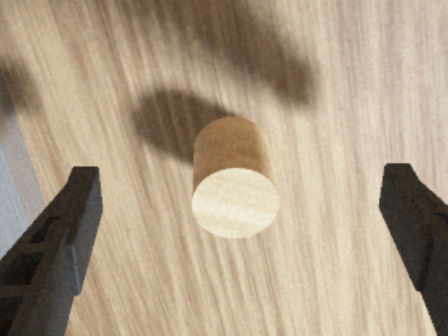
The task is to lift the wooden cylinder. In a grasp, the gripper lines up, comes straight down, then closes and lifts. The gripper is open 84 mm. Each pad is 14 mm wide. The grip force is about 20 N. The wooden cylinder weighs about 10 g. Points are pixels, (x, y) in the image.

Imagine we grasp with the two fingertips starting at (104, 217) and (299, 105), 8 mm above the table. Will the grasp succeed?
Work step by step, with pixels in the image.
Way in: clear.
The fingers overlap it by 22 mm from their tips.
Width at the pads: 27 mm
Once gripped, the pads press on it head-on.
Weight: about 10 g
Center of mass: (233, 174), 7 mm horizontally from the middle of where it's gripped
The pads can hold that.
Answer: Yes
